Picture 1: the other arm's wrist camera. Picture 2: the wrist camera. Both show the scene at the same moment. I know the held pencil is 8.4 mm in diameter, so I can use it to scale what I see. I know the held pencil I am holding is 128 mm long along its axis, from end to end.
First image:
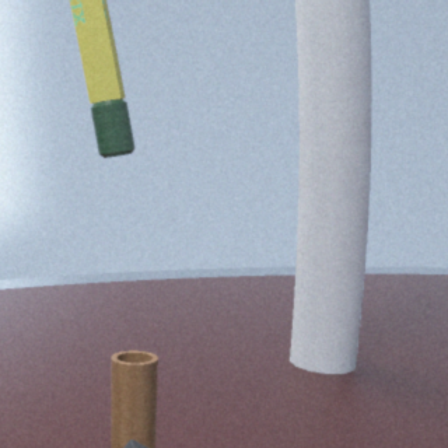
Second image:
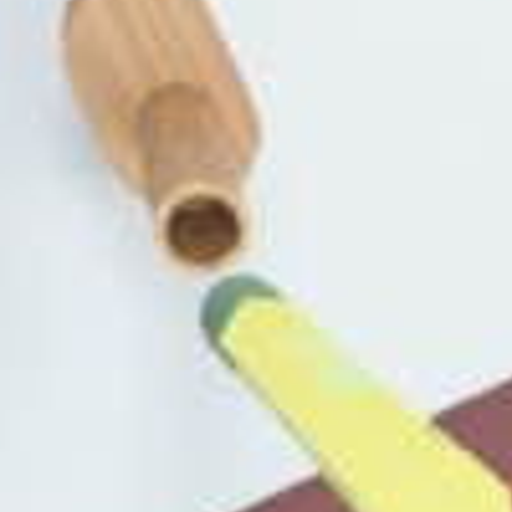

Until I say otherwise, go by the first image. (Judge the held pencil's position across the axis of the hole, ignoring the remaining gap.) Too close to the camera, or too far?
Too close.
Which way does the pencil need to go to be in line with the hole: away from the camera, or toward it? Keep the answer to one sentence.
It needs to go away from the camera.
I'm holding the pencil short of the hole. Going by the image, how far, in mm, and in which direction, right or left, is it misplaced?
3.6 mm, left
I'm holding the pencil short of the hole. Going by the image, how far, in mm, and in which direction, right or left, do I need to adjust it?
3.6 mm, right
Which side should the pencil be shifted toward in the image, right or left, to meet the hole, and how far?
Right, 3.6 mm
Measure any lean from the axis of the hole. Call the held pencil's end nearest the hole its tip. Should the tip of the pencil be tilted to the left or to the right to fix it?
The tip should be tilted to the left.
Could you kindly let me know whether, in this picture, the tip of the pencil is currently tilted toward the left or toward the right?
The tip is tilted toward the right.
